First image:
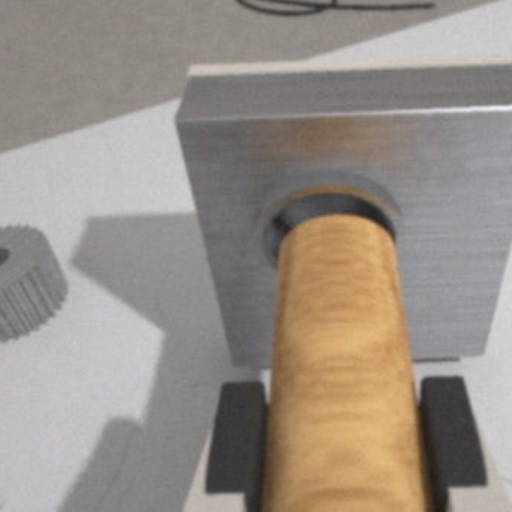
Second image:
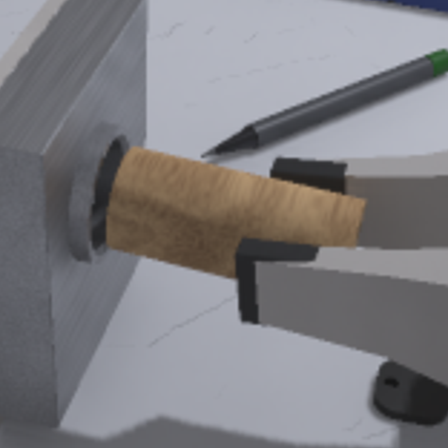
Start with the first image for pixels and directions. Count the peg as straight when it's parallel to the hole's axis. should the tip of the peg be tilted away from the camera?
yes
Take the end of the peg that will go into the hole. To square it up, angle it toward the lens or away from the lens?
Away from the lens
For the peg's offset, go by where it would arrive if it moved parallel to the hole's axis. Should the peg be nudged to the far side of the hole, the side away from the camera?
No
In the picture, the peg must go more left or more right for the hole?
More left
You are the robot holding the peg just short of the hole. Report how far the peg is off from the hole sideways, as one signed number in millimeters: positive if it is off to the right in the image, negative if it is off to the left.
+1.6 mm
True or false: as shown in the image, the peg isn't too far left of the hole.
True
